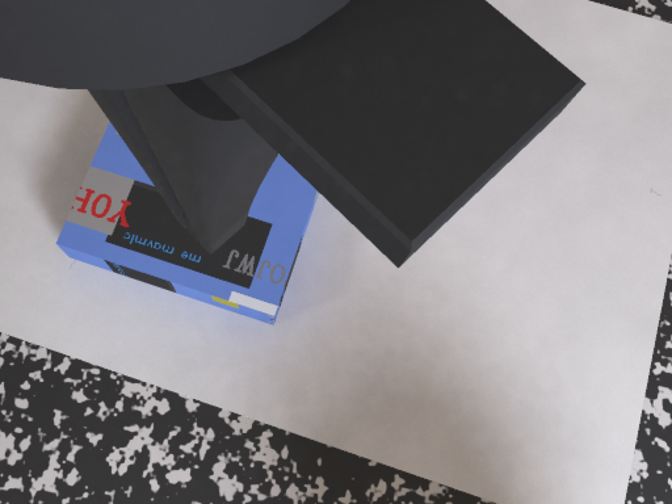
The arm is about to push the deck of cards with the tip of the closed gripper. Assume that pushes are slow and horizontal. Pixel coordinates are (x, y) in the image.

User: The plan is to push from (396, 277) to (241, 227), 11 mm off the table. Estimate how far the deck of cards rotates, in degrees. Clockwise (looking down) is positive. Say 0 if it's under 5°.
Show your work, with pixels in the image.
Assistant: In the image, it goes mostly left.
The center of mass is at (194, 214).
The push's line passes through the center of mass.
Pushing left, through the center of mass, slides it with almost no turn.
Answer: 0
